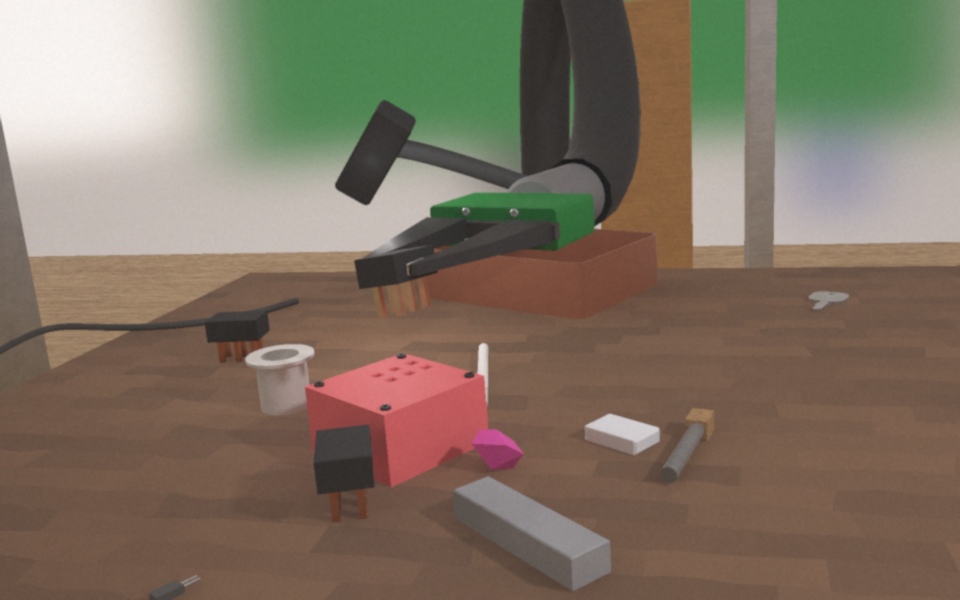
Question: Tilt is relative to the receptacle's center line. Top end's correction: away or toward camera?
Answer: toward
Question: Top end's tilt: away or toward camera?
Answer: away
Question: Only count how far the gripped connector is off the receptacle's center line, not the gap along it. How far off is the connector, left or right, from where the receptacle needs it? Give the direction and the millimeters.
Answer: 5 mm right
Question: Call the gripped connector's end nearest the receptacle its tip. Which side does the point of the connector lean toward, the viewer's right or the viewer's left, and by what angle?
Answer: The viewer's right, 5°
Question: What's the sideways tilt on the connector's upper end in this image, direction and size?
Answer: Left, 5°
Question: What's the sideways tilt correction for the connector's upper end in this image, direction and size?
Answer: Right, 5°
